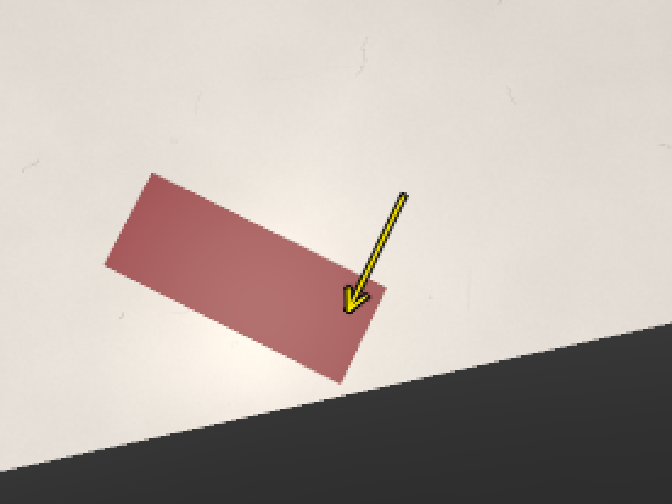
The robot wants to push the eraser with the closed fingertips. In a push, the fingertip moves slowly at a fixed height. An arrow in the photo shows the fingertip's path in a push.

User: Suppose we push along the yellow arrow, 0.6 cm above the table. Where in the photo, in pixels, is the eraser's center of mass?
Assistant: [245, 277]

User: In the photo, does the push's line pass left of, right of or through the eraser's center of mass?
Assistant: Right of it

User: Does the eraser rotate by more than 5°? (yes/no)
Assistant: yes
